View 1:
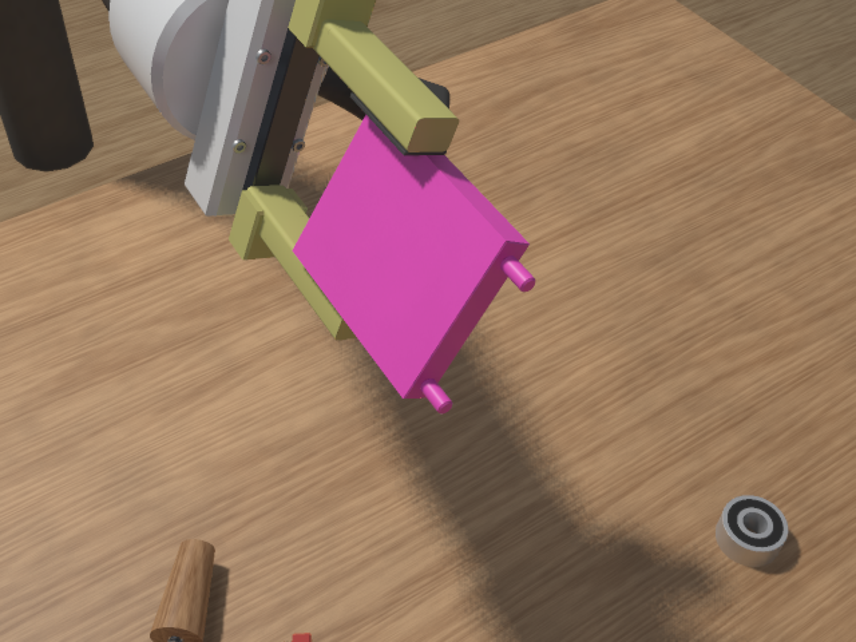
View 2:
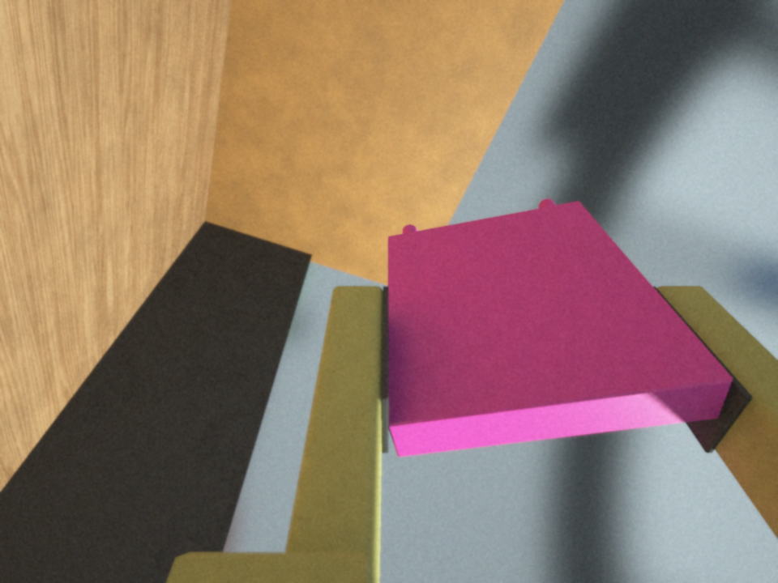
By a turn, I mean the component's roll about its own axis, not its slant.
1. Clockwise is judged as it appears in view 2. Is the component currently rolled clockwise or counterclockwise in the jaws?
counterclockwise
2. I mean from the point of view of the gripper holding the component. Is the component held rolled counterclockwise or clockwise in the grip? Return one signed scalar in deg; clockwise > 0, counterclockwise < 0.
-12
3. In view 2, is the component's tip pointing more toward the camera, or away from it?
away
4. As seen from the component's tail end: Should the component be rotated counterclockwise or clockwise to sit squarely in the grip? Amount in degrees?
12 degrees clockwise
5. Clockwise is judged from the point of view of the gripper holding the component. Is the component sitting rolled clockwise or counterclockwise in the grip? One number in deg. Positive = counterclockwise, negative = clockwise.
+12
